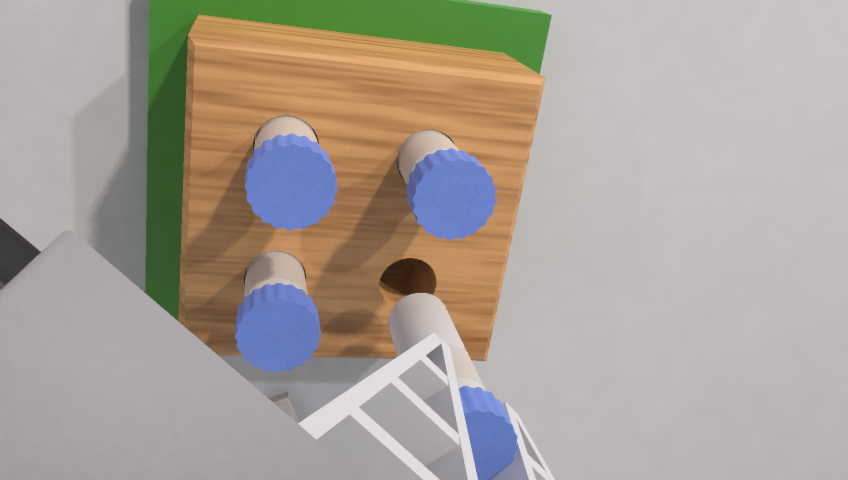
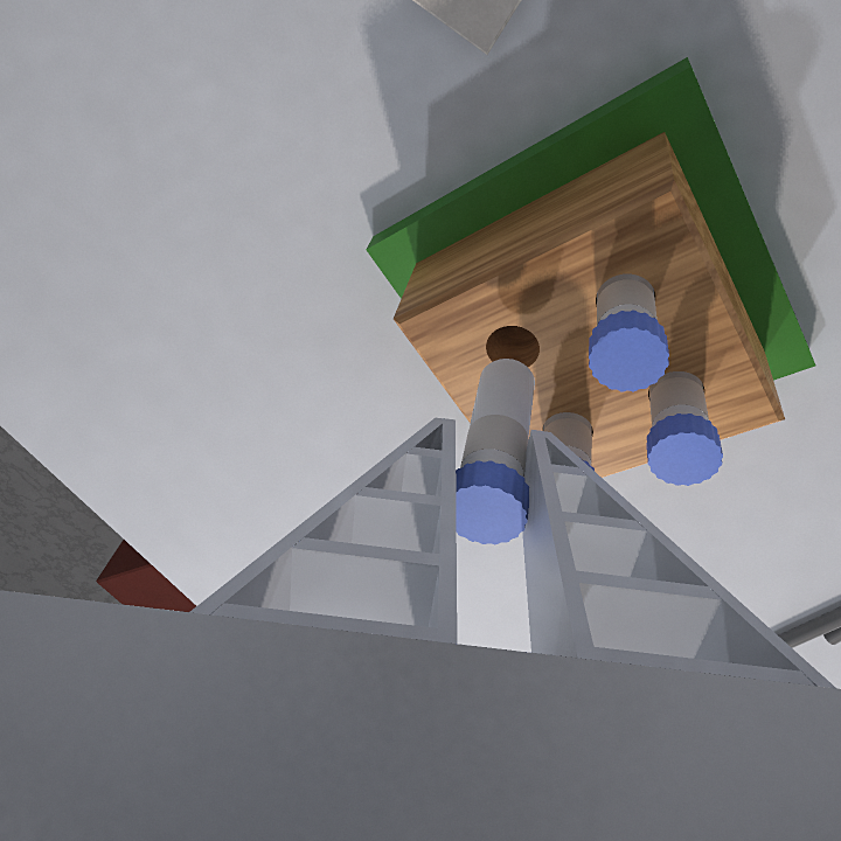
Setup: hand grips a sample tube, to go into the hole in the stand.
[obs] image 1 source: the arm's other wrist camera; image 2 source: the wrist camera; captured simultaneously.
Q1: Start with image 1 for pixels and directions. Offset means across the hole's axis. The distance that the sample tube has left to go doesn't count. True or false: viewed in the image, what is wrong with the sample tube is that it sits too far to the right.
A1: False

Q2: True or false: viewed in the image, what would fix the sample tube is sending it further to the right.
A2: True
